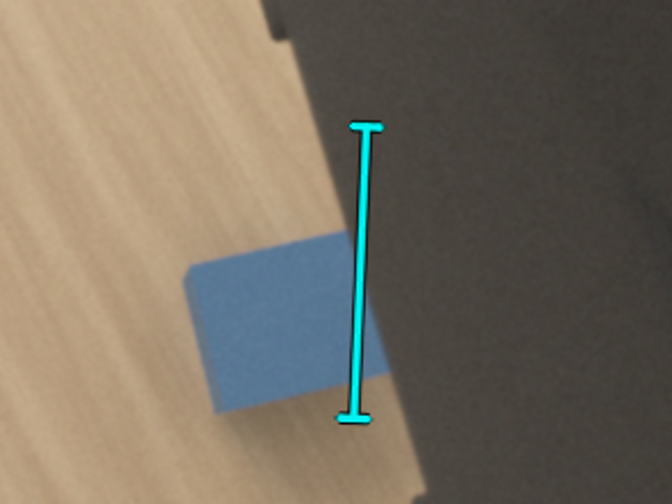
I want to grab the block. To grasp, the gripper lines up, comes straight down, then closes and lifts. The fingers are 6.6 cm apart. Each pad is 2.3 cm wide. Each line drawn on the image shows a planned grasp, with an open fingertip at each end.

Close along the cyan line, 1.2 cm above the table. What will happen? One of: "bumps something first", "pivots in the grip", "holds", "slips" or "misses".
holds
